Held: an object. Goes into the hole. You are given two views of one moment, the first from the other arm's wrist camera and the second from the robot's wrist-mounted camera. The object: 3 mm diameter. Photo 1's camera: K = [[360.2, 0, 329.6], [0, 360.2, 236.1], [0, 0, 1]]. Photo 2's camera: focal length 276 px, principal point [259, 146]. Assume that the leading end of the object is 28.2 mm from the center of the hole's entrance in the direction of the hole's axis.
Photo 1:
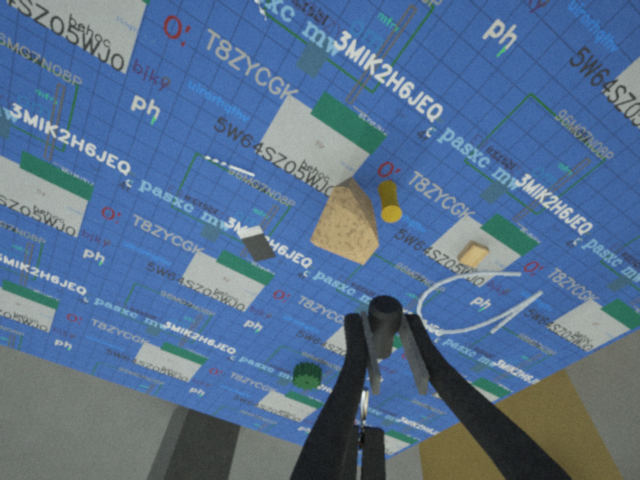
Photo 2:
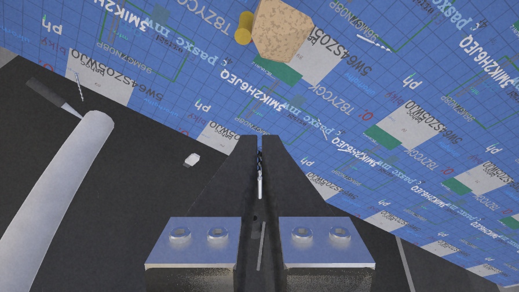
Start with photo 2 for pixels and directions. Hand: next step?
Swing the object's back end 3° to the far side, pivoting on its leading end. Move the object 4.2 mm left. Then slide it straight in.
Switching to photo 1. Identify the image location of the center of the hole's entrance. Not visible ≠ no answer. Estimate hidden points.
[380, 349]
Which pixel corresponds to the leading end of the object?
[365, 389]
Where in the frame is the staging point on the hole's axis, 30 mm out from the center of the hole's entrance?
[374, 392]
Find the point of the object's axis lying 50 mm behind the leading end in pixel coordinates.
[360, 448]
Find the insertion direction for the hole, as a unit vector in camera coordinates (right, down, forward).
[0.00, -0.81, -0.58]
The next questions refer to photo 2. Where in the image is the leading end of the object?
[259, 197]
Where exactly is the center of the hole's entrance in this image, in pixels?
[254, 217]
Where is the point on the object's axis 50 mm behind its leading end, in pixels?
[259, 150]
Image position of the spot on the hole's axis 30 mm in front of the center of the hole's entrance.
[253, 195]
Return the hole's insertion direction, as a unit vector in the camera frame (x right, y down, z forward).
[0.00, 0.67, 0.74]
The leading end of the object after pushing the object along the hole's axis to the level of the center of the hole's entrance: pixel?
[259, 217]
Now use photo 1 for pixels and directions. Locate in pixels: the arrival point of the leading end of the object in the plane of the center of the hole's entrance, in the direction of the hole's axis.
[369, 348]
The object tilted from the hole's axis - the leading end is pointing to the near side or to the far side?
far side
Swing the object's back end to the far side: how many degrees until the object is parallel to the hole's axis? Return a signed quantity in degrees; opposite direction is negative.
3
